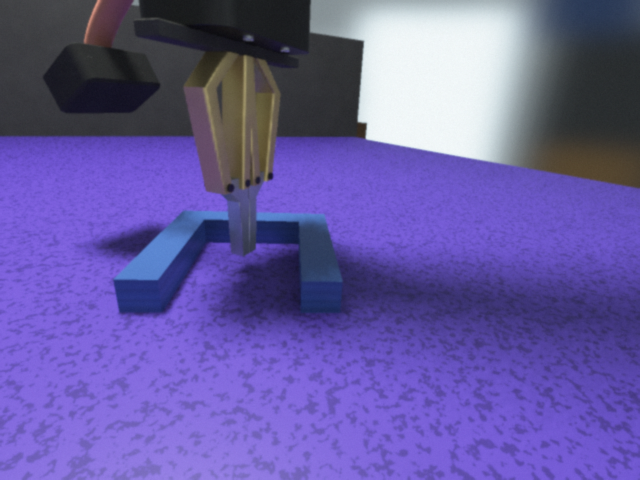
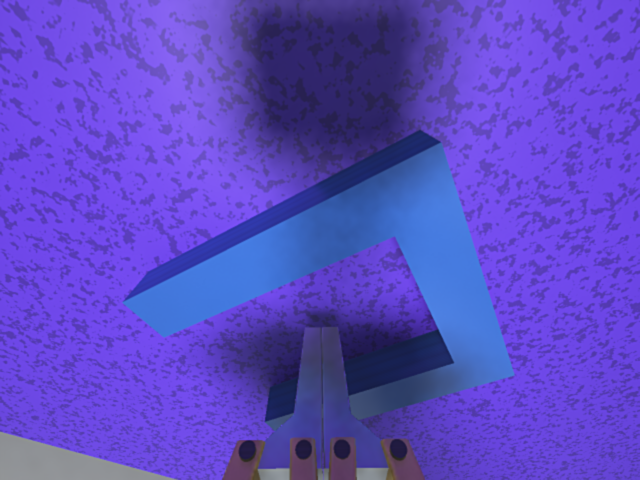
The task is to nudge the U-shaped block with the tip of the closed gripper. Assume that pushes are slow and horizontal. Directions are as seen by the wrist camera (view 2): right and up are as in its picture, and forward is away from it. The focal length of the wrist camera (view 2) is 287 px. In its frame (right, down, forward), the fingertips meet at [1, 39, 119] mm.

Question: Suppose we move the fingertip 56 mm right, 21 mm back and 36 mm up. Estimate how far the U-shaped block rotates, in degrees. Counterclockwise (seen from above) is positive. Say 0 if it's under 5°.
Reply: 0
